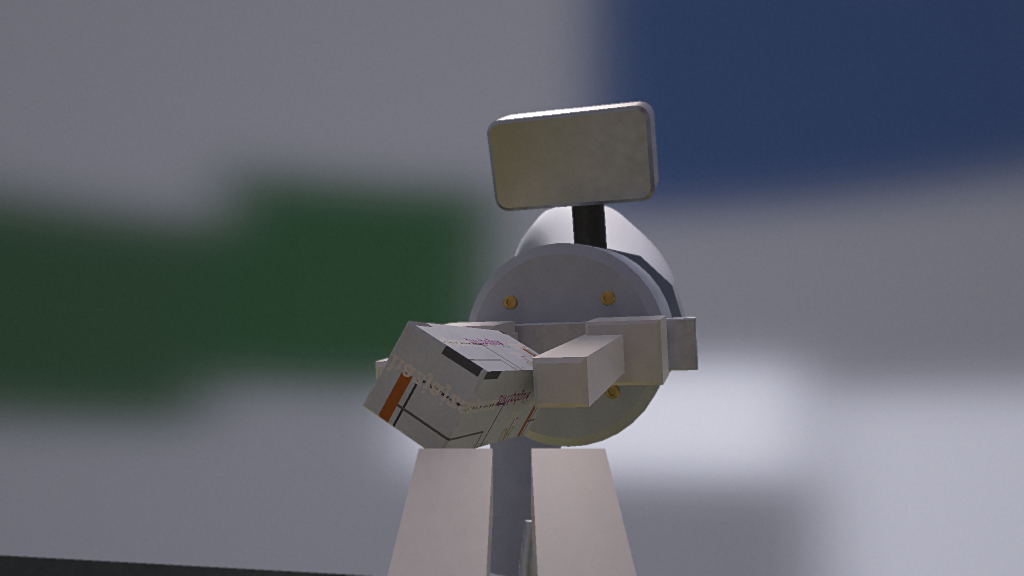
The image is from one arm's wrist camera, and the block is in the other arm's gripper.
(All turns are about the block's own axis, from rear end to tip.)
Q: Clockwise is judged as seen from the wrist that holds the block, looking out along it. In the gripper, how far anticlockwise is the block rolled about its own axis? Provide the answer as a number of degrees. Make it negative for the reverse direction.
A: 31.7
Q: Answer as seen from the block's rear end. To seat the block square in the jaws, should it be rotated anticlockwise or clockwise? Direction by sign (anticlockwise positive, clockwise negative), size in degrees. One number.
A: -31.7
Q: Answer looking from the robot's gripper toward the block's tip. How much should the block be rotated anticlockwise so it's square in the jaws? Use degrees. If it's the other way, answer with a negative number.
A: -31.7
